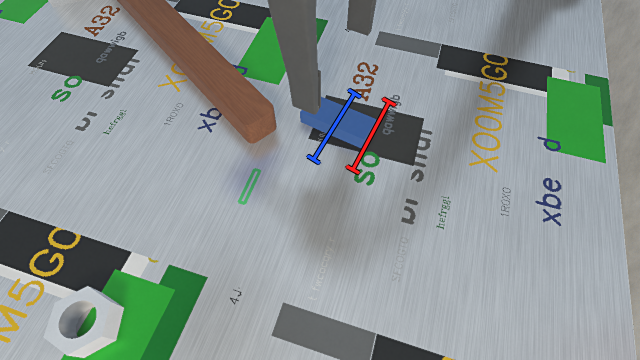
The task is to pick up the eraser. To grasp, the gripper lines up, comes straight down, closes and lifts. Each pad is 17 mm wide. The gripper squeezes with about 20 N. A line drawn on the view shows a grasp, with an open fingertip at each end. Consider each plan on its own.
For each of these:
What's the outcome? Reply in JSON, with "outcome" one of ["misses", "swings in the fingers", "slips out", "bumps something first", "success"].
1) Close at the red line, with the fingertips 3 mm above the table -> {"outcome": "success"}
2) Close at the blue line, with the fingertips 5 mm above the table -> {"outcome": "success"}
